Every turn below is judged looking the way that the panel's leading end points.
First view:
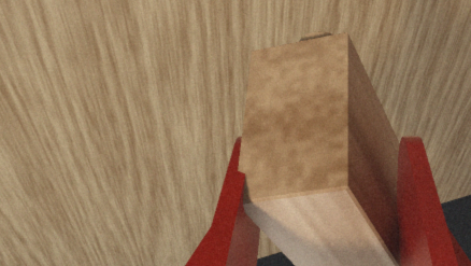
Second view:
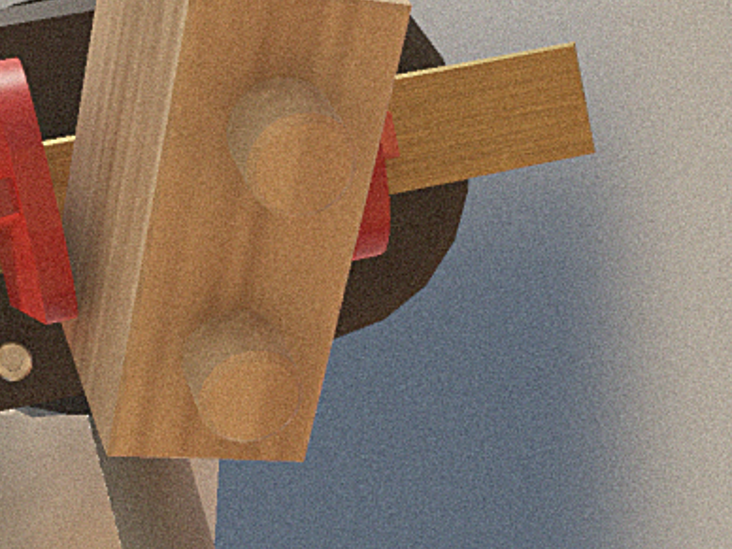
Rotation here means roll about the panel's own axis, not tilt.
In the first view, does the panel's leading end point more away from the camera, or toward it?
Away
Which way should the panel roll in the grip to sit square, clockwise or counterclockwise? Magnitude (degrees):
Clockwise, 18°
